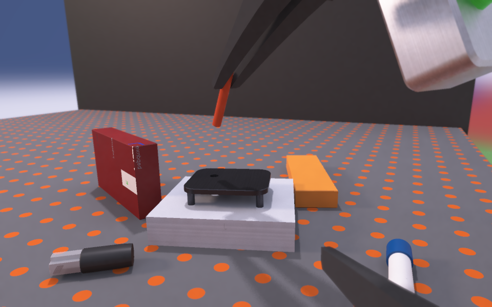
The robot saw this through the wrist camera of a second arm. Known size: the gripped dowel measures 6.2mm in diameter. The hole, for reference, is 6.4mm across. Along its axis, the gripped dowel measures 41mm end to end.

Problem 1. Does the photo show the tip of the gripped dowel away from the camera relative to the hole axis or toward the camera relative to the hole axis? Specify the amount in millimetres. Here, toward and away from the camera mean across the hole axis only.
Hard to tell from this view: somewhere between 4.0 mm toward and 7.0 mm away. A closer look or another angle would help.
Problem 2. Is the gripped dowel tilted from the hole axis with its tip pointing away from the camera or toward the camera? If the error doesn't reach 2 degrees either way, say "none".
Away
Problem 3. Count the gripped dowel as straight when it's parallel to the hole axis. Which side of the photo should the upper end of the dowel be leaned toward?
The left.
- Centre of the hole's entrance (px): (214, 175)
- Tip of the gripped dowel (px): (216, 125)
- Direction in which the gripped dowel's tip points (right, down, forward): [-0.25, 0.85, 0.47]
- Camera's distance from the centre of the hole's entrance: 24.7 cm
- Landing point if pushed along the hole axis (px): (218, 174)
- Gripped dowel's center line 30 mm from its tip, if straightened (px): (214, 82)
